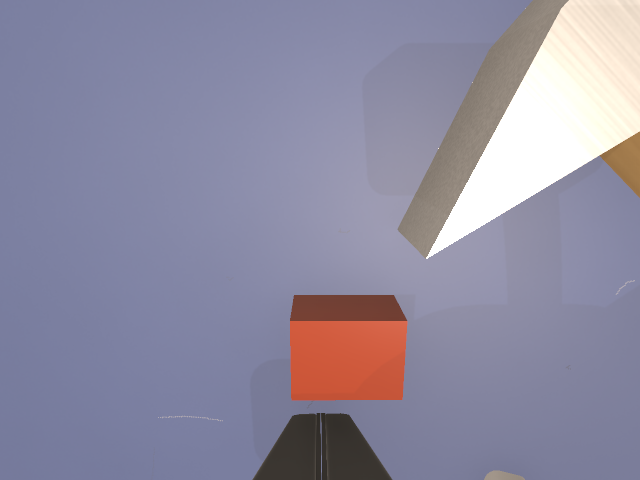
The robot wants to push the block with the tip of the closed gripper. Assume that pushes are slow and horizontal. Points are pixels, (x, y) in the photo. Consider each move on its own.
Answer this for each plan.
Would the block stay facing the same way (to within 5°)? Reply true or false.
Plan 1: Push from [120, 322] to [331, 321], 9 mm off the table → false
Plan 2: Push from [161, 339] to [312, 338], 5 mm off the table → true
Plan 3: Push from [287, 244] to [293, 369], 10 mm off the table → false
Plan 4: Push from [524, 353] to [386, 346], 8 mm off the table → true
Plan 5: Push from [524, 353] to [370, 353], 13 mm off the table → true
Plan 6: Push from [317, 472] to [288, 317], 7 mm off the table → false
